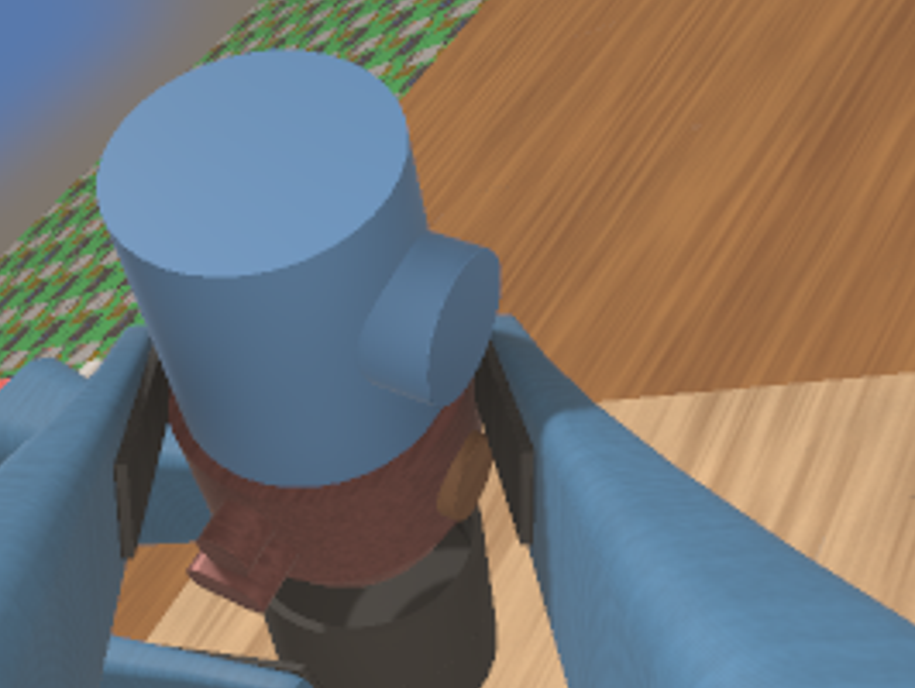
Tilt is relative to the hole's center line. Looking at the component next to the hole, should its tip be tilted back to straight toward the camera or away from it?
Its tip should be tilted back toward the camera.
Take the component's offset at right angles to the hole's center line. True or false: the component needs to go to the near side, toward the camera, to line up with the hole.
True
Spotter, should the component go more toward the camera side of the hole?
Yes
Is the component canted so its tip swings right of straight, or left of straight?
Right
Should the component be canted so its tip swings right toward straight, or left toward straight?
Left
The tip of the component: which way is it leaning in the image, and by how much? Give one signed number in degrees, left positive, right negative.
-2°
